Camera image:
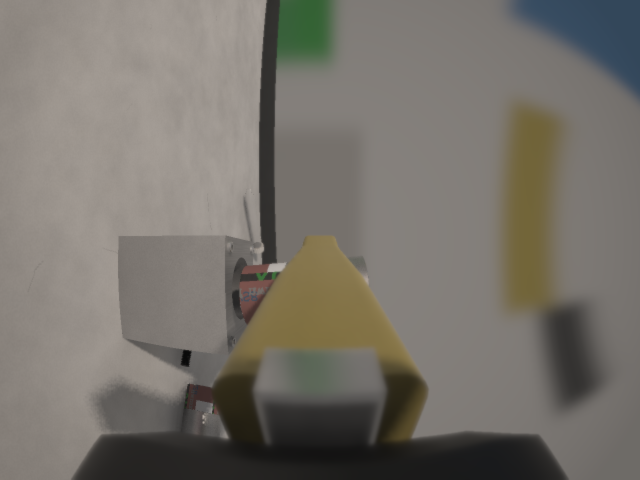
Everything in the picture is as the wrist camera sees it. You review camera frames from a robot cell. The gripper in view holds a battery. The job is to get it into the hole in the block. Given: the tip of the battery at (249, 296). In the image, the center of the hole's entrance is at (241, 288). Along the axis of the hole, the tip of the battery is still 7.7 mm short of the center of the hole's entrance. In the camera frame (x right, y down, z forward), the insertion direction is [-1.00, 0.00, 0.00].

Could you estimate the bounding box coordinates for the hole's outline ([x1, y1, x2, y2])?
[231, 257, 249, 319]
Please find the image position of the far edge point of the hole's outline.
(249, 289)
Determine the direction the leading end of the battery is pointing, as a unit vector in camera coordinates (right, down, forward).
[-1.00, 0.09, 0.02]
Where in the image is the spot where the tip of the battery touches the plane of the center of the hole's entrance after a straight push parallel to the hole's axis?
(235, 296)
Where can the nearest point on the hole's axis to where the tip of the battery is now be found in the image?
(254, 288)
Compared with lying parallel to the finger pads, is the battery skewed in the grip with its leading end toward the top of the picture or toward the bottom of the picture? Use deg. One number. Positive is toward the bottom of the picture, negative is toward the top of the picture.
5
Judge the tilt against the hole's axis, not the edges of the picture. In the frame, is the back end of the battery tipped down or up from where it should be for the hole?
up
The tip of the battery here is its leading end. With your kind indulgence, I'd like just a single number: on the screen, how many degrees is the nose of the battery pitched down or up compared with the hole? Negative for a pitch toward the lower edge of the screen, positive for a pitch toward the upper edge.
-5°
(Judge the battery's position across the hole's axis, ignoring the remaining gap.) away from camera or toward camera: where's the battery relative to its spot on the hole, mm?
toward camera, 11.5 mm
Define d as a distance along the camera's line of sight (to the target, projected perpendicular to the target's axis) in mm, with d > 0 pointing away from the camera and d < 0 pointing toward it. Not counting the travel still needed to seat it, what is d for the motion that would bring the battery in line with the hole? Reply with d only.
11.5
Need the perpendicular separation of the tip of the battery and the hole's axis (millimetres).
12.3 mm
